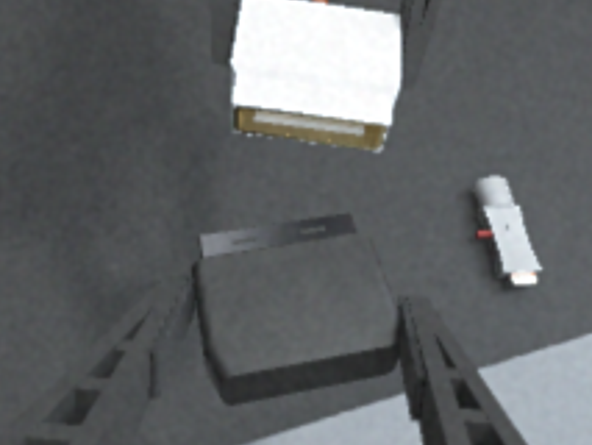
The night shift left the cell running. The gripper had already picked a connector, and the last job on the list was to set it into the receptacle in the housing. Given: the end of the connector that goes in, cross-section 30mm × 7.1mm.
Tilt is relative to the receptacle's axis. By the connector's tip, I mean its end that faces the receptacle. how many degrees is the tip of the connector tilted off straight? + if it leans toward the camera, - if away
-14°
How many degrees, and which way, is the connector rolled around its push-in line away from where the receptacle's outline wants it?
4° counterclockwise.
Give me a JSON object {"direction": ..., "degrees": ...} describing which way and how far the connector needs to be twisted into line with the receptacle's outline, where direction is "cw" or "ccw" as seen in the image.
{"direction": "cw", "degrees": 4}
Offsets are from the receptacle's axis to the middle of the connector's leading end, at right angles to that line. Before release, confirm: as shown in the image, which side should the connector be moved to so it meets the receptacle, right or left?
Right
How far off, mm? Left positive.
4.5 mm
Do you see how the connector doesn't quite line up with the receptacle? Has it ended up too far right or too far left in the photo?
It's ended up too far left.
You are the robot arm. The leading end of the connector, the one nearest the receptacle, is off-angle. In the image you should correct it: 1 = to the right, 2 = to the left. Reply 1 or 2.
1
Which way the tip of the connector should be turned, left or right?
It should be turned to the right.
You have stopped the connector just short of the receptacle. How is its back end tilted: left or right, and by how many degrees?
Right, 17°
